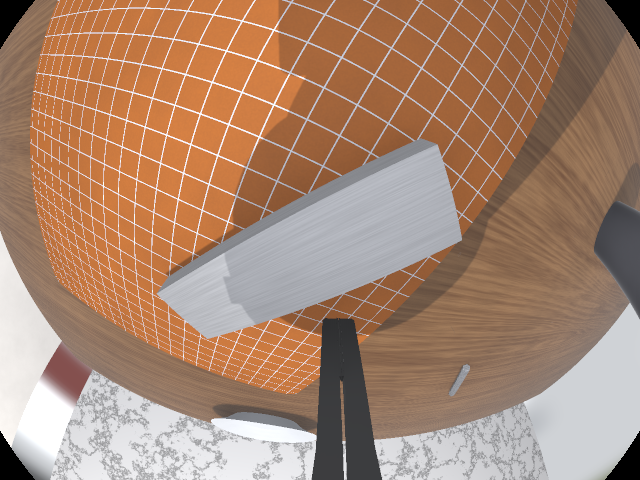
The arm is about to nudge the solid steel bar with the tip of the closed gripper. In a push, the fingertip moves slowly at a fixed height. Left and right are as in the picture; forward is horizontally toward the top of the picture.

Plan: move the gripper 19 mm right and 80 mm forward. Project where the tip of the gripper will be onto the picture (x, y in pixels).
[409, 144]

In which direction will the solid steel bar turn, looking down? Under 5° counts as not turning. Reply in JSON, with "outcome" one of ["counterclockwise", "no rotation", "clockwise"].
{"outcome": "counterclockwise"}

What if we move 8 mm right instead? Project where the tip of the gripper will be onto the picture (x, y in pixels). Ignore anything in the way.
[355, 320]

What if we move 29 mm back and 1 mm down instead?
[334, 351]

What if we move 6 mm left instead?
[324, 321]
